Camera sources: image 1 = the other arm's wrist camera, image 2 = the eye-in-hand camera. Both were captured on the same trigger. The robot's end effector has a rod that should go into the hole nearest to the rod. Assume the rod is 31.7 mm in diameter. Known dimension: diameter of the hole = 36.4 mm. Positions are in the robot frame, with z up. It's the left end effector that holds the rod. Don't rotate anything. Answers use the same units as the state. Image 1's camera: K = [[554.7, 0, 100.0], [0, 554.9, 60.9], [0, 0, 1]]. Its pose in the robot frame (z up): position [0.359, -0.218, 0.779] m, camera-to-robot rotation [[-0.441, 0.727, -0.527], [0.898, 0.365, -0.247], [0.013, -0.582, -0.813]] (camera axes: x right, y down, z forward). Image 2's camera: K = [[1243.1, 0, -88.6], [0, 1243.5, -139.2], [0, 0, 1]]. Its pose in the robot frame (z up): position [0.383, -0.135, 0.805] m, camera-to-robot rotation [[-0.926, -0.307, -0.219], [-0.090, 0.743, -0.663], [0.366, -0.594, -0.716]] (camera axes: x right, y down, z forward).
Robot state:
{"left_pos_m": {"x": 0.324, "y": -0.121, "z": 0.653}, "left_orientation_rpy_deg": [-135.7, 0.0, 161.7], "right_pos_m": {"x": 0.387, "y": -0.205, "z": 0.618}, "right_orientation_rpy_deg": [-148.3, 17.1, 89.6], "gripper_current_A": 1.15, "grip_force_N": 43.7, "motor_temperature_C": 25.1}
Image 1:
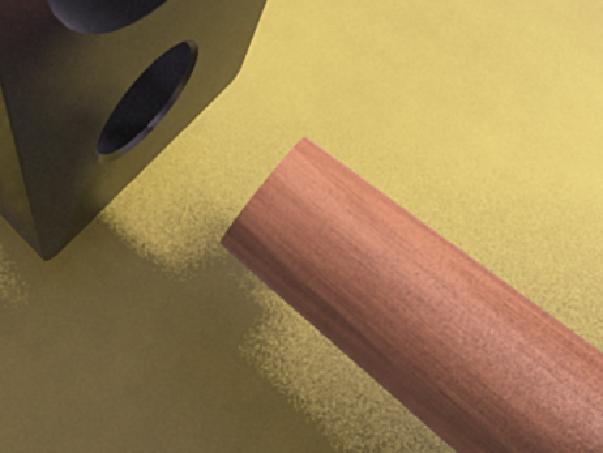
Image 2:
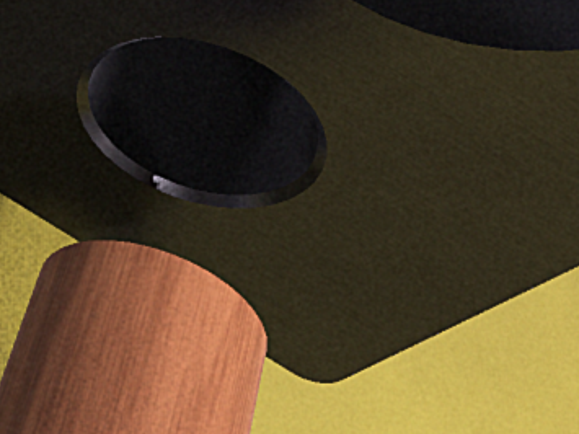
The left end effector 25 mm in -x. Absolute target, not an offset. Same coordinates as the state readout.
{"x": 0.299, "y": -0.121, "z": 0.653}
